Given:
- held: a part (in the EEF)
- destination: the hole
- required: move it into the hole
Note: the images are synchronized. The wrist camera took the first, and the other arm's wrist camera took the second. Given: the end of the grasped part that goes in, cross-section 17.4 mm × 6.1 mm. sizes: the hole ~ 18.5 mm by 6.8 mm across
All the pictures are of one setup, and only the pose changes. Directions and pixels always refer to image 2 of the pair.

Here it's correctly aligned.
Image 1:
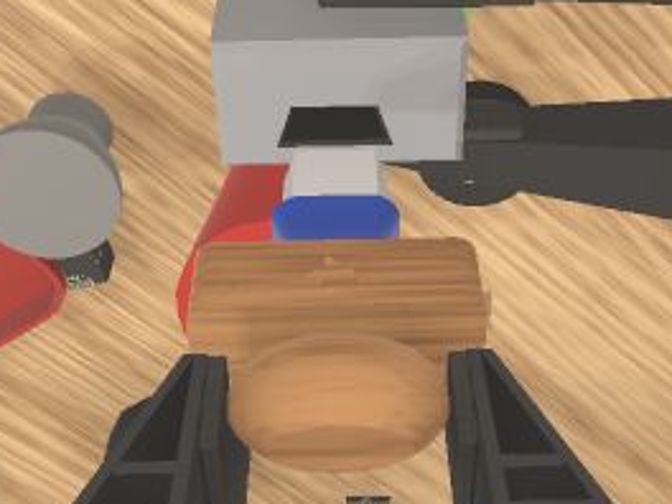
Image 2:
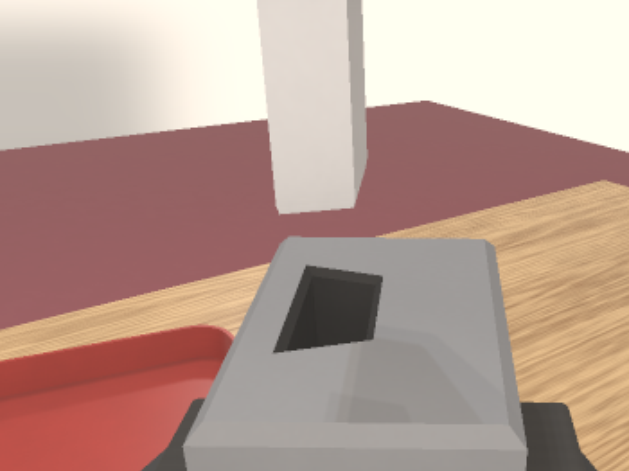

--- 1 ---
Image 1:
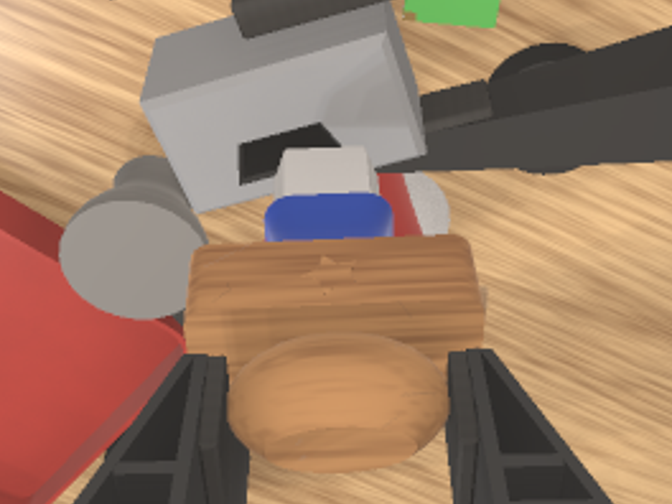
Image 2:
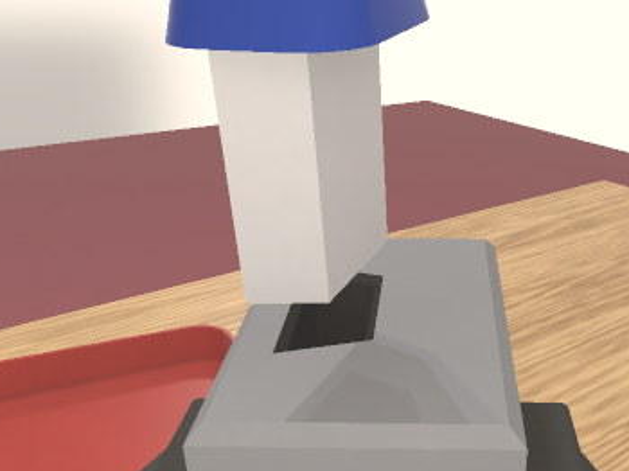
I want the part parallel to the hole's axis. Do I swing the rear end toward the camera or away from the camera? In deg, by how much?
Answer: away, 1.4°
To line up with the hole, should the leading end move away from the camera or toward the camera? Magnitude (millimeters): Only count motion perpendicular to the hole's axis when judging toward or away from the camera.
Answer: away, 7 mm
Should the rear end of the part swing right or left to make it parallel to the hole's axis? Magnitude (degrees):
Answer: right, 1.4°
